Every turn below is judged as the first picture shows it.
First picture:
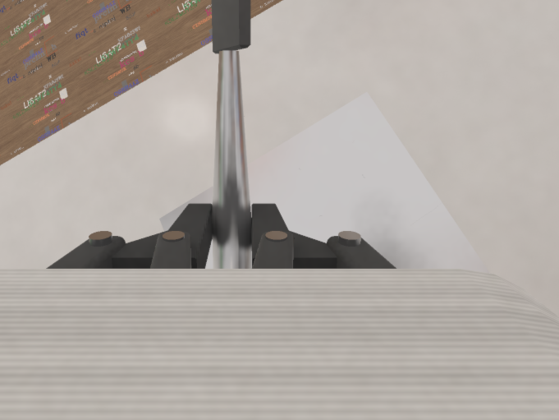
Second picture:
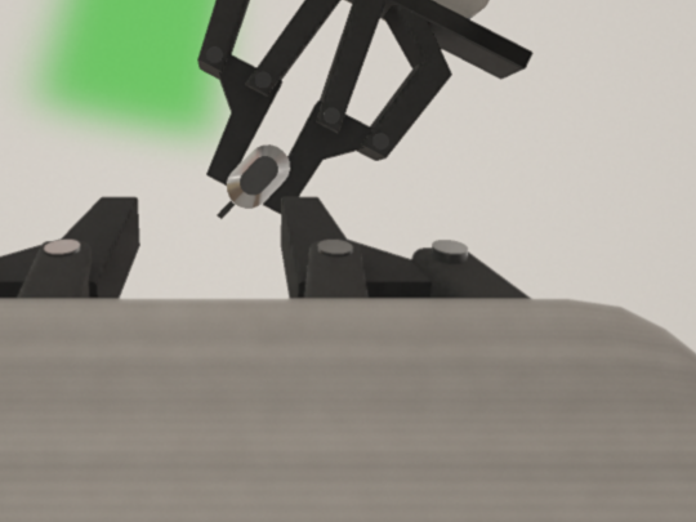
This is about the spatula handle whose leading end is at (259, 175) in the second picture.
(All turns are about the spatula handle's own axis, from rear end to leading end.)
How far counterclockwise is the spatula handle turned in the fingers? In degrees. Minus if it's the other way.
16
